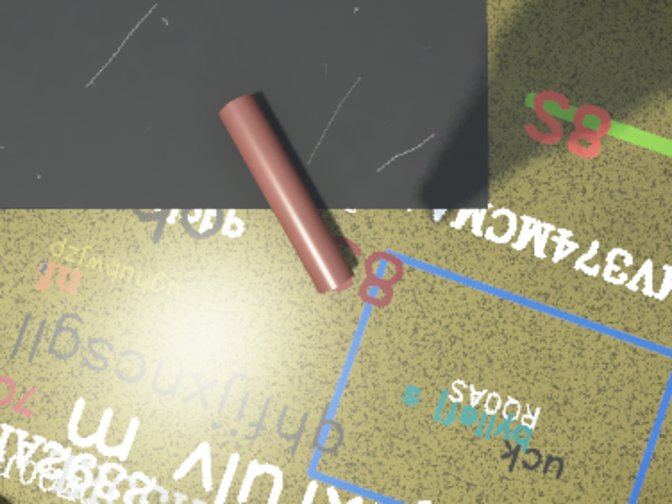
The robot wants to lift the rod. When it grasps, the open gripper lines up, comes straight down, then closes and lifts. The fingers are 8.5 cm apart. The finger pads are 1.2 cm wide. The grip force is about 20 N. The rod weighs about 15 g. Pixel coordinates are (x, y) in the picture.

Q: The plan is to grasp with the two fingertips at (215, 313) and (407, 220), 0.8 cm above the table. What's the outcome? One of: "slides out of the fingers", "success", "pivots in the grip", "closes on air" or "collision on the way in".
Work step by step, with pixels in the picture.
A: Way in: clear.
The fingers overlap it by 0.8 cm from their tips.
Width at the pads: 1.5 cm
Once gripped, the pads press on it about 5° from head-on.
Weight: about 15 g
Center of mass: (286, 194), 3.1 cm horizontally from the middle of where it's gripped
The pads can hold that.
Answer: success
